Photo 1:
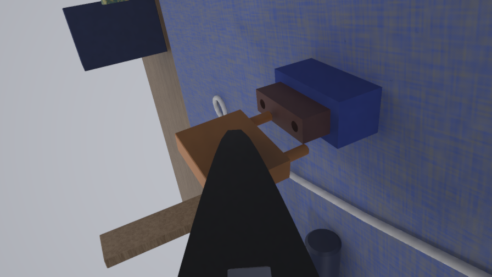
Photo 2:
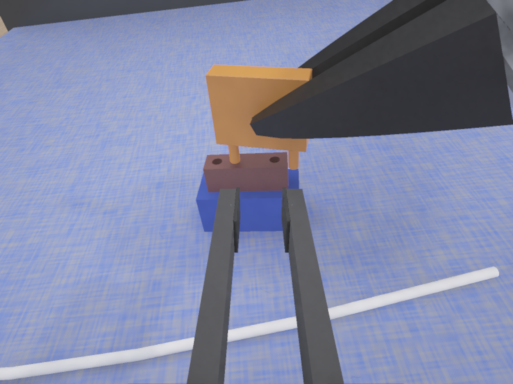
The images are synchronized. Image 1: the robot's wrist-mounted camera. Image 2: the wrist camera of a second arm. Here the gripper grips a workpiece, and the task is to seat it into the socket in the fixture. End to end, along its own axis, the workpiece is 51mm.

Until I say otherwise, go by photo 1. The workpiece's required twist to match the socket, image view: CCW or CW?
CCW

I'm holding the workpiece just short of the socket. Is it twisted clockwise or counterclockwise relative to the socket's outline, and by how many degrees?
Clockwise, 10 degrees.

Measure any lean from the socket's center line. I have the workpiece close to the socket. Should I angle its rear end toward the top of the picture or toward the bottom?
Top

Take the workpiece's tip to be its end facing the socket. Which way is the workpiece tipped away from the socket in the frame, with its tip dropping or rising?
rising

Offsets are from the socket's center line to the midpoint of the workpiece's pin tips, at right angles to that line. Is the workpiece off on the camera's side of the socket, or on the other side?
the camera's side

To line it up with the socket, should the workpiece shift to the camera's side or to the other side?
the other side

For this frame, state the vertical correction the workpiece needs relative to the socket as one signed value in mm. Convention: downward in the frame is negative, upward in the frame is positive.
+9.6 mm
